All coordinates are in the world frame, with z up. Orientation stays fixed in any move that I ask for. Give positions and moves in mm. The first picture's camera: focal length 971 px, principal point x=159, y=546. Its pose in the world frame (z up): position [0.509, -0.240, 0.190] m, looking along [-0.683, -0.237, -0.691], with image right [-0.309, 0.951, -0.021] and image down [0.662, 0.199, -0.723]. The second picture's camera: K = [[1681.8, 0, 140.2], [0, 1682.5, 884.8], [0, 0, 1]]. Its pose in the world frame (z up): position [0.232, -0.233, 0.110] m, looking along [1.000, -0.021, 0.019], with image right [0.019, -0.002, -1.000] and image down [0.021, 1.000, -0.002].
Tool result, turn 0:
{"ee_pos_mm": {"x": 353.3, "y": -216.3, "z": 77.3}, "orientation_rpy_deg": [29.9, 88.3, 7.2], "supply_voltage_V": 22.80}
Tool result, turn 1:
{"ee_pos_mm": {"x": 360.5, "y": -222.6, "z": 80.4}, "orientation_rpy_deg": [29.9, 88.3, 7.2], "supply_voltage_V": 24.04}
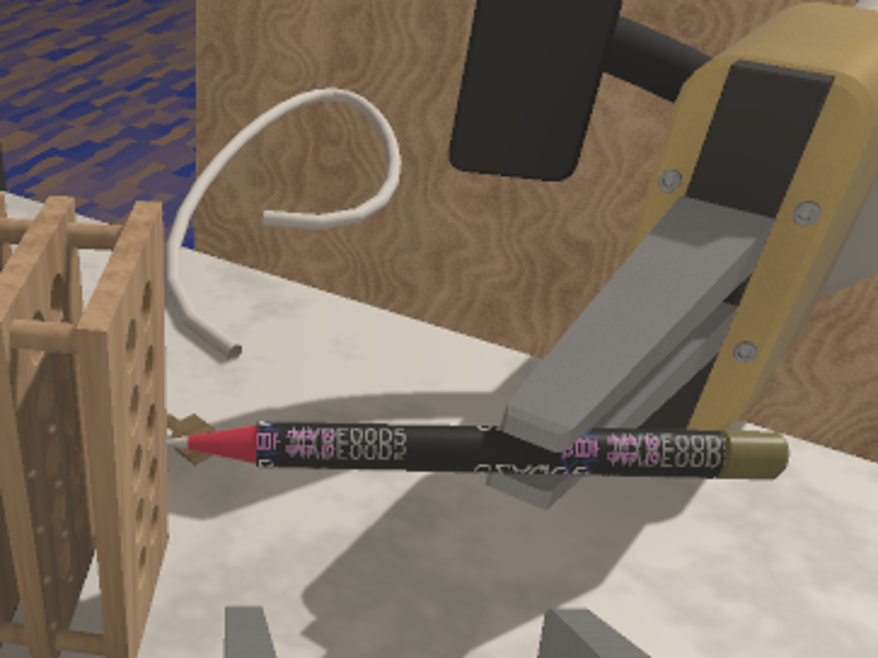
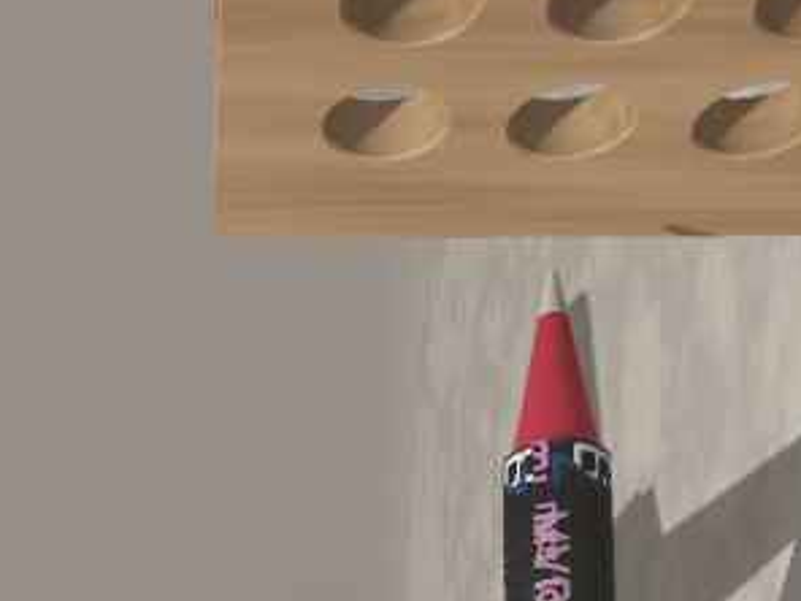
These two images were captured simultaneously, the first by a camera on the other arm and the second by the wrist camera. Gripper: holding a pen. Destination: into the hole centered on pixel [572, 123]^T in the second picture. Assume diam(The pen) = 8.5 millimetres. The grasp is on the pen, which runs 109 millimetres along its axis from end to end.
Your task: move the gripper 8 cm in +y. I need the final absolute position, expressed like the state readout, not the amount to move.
{"x": 360.5, "y": -142.6, "z": 80.4}

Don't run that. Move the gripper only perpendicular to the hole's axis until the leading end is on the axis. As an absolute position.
{"x": 351.7, "y": -223.7, "z": 80.6}

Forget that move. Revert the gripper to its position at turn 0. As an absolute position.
{"x": 353.3, "y": -216.3, "z": 77.3}
